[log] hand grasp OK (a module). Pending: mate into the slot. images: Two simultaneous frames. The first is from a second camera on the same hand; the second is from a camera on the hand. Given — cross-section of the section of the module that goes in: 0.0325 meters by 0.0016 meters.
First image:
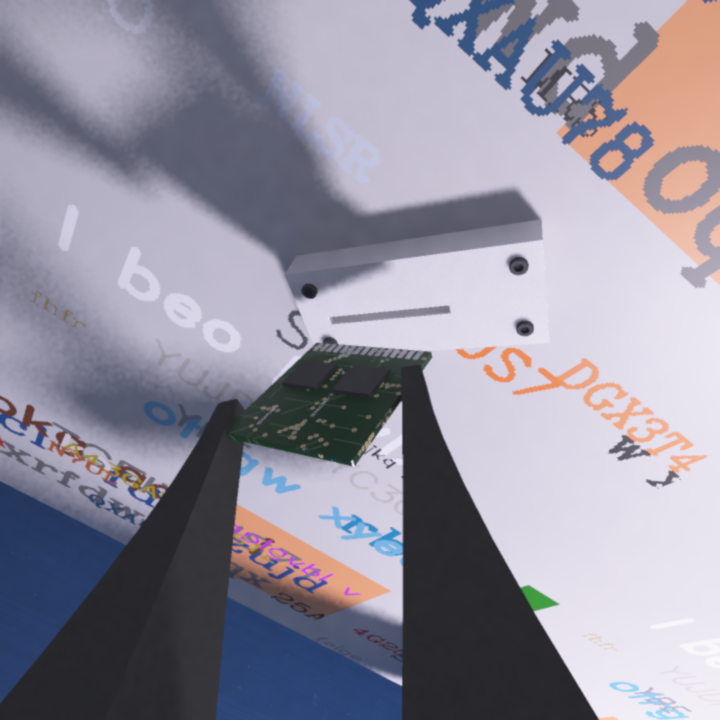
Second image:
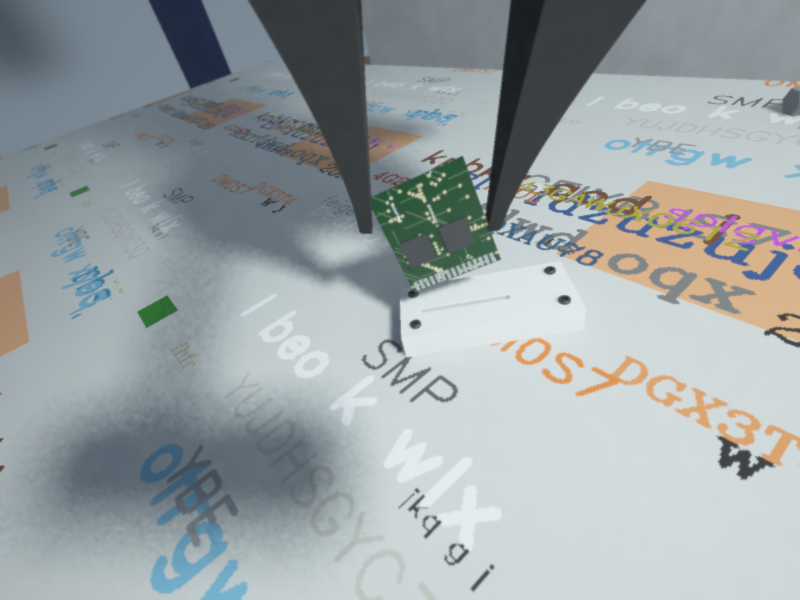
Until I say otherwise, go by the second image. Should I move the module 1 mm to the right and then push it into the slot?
No. Tilt the module's tail end 14 degrees to the right and 8 degrees toward the viewer, pivoting on its leading end. Then make that move, and slide it straight in.
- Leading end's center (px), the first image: [371, 349]
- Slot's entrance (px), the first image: [387, 315]
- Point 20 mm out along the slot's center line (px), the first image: [370, 365]
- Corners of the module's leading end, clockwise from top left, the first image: [316, 342], [431, 351], [432, 357], [318, 347]
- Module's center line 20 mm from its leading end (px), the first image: [329, 396]
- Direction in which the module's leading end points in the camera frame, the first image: [0.47, -0.53, 0.70]
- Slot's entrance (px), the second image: [464, 303]
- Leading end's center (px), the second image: [456, 275]
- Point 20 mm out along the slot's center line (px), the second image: [458, 259]
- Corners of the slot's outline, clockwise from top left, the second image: [420, 309], [508, 294], [509, 298], [420, 312]
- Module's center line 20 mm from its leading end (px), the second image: [435, 226]
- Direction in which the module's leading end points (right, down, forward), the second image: [0.42, 0.77, 0.48]
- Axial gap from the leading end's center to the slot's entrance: 14 mm
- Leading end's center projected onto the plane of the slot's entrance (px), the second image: [460, 304]
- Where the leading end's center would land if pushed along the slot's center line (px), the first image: [382, 316]
